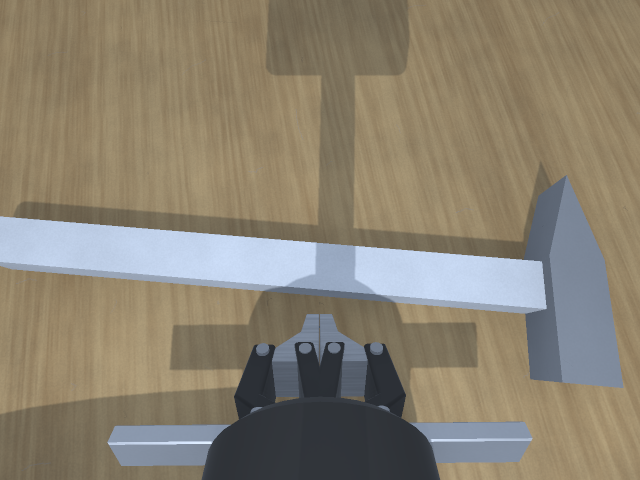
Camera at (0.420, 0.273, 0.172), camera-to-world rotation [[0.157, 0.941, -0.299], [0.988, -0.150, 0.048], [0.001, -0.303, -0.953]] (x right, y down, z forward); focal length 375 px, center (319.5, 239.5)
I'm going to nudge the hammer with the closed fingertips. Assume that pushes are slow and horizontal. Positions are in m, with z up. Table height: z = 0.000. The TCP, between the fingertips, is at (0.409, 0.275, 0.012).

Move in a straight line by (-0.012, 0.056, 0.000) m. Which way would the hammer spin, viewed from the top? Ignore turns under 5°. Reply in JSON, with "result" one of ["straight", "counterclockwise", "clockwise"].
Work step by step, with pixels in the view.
The push goes from (319, 331) to (441, 282).
In the view, it goes mostly right.
The center of mass is at (515, 291).
The push's line passes above the center of mass.
Pushing right, above the center of mass, turns it clockwise.
Answer: {"result": "clockwise"}

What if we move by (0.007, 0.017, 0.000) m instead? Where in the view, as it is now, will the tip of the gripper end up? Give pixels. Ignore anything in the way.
(362, 342)
